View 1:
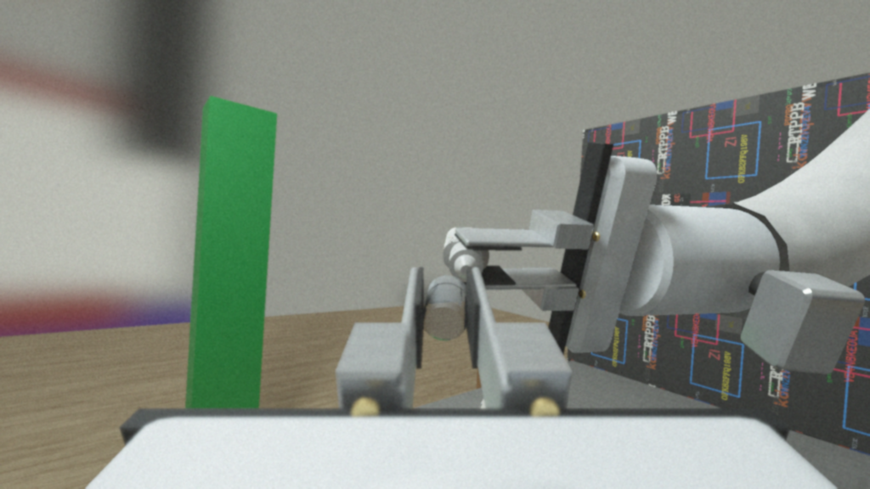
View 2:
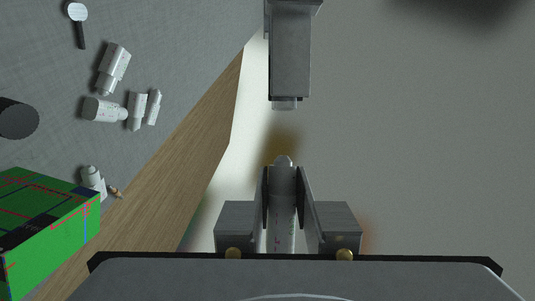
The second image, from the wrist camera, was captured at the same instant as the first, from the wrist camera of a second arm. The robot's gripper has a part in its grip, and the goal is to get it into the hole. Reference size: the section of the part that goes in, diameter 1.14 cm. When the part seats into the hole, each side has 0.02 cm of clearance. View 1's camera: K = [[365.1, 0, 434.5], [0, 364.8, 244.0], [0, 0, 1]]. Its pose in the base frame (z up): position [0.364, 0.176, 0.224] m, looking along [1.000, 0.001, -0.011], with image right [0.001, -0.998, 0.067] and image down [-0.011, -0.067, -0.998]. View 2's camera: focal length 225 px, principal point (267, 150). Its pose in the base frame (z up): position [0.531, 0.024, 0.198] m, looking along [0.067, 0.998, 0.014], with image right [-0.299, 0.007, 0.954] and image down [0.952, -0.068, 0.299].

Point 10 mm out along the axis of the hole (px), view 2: (284, 124)
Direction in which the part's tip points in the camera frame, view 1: [-0.09, 0.26, -0.96]
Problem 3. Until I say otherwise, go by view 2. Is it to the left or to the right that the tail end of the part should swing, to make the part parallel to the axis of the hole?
Right
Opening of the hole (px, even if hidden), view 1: (447, 293)
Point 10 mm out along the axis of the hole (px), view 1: (449, 283)
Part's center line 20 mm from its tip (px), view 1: (466, 257)
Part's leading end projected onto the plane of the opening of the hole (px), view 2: (283, 106)
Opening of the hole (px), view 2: (284, 109)
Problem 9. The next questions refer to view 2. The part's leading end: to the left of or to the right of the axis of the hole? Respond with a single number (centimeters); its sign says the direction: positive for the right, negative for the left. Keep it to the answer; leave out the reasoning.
-0.06
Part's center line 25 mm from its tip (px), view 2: (281, 196)
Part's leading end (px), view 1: (465, 269)
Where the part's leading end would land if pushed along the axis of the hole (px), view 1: (465, 297)
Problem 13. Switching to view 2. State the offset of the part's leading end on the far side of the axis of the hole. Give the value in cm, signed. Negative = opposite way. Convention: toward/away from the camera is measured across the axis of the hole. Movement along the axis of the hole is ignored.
-0.72
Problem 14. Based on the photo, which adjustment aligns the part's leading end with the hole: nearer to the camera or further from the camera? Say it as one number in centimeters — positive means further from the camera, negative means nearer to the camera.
0.72
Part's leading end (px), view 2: (283, 155)
